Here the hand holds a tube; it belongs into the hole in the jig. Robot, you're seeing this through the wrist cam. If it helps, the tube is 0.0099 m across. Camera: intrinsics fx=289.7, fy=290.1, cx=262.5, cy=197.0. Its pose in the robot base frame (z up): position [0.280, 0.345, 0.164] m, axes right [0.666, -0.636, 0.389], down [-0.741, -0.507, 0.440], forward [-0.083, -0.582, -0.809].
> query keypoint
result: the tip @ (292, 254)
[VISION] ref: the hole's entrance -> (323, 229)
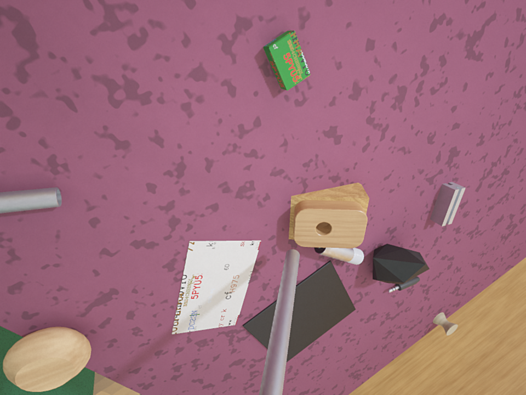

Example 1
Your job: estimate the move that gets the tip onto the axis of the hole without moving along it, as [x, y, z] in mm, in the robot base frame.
[25.8, -1.4, 9.4]
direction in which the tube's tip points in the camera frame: [0.19, -0.47, 0.86]
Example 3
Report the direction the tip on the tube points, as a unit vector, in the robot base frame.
[0.40, -0.38, -0.83]
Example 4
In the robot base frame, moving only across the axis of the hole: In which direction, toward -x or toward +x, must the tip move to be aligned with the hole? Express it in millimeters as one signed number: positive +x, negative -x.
26
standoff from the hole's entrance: 9 mm
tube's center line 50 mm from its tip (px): (283, 310)
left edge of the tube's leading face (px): (286, 254)
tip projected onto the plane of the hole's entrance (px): (292, 246)
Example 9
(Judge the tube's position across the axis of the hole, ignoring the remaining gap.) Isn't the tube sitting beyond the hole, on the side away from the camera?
Yes
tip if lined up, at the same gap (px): (325, 236)
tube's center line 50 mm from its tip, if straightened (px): (296, 311)
